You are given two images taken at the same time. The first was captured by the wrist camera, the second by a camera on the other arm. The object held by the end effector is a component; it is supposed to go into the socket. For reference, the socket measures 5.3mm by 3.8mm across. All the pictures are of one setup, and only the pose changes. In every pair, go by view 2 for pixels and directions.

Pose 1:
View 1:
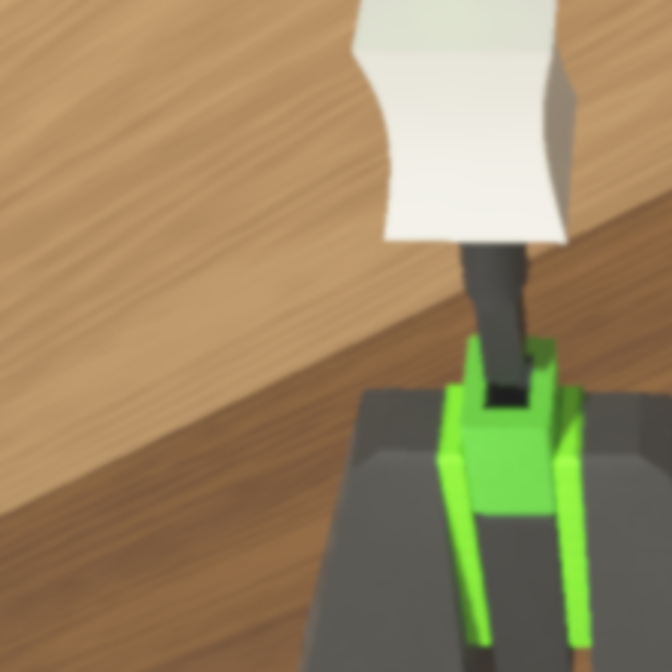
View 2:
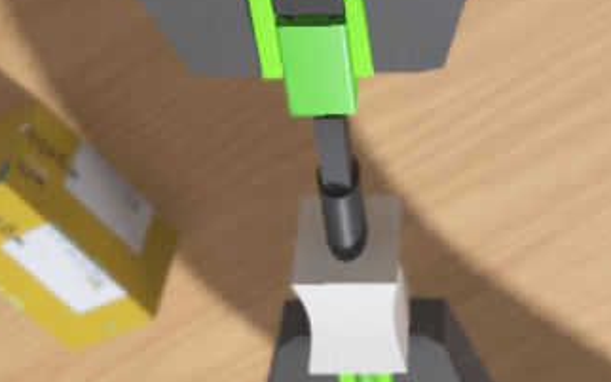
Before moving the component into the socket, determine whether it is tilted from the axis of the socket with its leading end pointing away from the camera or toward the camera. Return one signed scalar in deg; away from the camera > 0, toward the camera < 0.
0.0

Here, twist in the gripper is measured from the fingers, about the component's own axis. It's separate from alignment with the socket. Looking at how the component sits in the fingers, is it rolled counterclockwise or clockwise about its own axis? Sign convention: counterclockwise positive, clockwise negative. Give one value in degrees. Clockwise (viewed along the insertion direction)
0.0

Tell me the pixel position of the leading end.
(328, 103)

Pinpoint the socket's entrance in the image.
(326, 85)

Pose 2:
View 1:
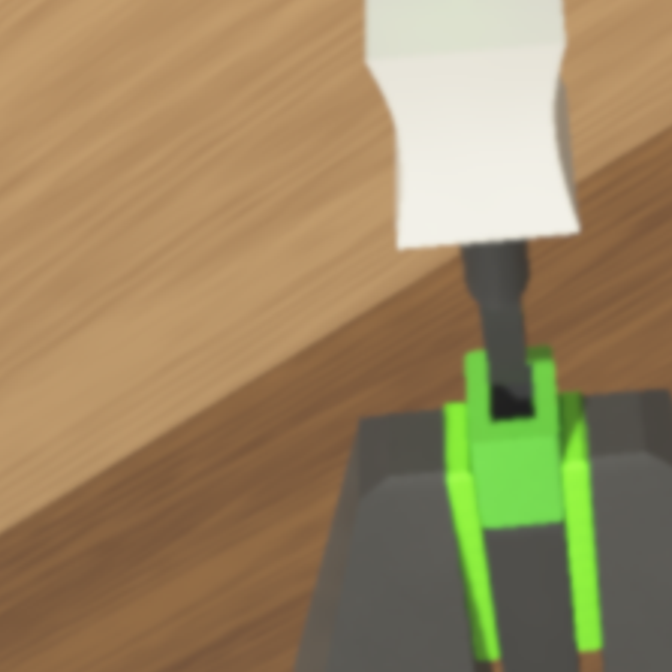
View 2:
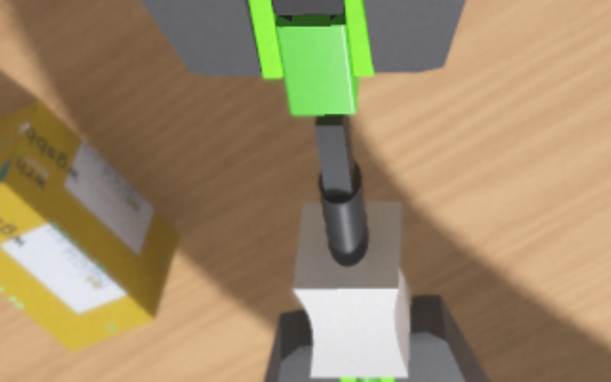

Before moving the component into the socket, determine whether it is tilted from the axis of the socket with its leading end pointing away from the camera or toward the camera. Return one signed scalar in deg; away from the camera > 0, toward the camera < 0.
0.0

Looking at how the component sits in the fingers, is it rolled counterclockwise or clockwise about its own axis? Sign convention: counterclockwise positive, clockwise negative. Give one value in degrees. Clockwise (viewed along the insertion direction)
7.4

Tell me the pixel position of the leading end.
(330, 110)

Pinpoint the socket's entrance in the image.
(326, 85)
